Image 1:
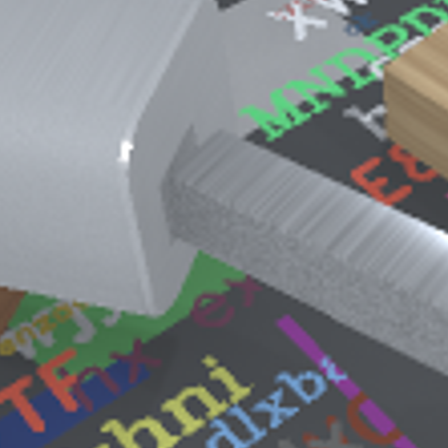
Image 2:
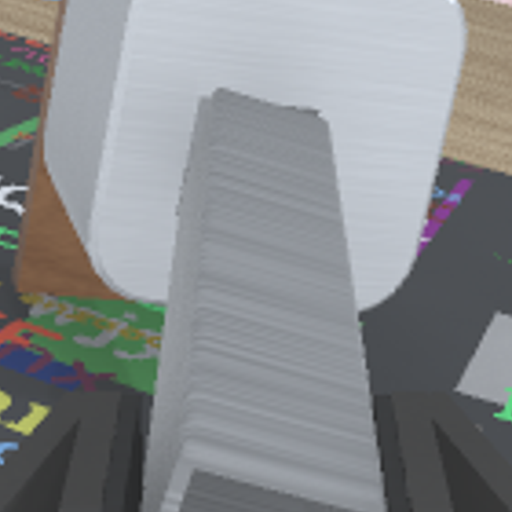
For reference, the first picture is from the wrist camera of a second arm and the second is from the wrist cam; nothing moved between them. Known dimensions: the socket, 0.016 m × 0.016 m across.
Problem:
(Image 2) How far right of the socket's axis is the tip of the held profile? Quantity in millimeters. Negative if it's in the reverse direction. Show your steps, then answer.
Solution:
Tip at [255, 159], socket at [248, 162]
Gap along the axis ≈ 3.1 mm
Pushed straight in, it lands at [248, 150]
Its miss has a component of 0.1 px right
Scale that way ≈ 7.69 px/mm
Offset = 0.1 / 7.69 = 0.0 mm
Answer: 0.0

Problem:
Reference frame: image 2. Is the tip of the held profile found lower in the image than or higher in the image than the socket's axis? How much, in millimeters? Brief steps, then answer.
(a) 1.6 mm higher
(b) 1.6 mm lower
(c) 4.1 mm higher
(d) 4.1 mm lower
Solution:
Tip at [255, 159], socket at [248, 162]
Gap along the axis ≈ 3.1 mm
Pushed straight in, it lands at [248, 150]
Its miss has a component of 12.1 px up in the image
Scale that way ≈ 7.45 px/mm
Offset = 12.1 / 7.45 = 1.6 mm
Answer: a

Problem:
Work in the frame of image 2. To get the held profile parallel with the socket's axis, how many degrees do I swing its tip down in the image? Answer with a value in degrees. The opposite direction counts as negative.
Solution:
-2

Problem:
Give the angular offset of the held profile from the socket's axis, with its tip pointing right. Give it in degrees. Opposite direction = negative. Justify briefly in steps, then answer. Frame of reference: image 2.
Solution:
Tip at [255, 159]
50 mm back along its center line: [255, 329]
If it were straight, that would be at [407, 335]
The difference has a component of 146.7 px left
At about 10.17 px/mm, that's 146.7 / 10.17 = 14.4 mm
Its back end leans asin(14.4 / 50) = 17° that way, so its tip points right
Answer: +17
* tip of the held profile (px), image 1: [196, 182]
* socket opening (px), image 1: [182, 184]
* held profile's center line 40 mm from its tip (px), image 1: [393, 277]
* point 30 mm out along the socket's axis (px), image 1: [346, 213]
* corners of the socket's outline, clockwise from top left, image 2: [199, 96], [320, 109], [294, 226], [175, 216]
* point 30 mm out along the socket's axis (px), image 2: [327, 256]
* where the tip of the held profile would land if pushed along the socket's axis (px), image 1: [180, 179]

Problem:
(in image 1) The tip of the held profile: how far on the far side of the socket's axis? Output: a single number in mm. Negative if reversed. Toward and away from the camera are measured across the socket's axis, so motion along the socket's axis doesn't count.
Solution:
-1.4

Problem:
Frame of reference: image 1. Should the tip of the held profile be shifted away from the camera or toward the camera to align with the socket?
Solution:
away
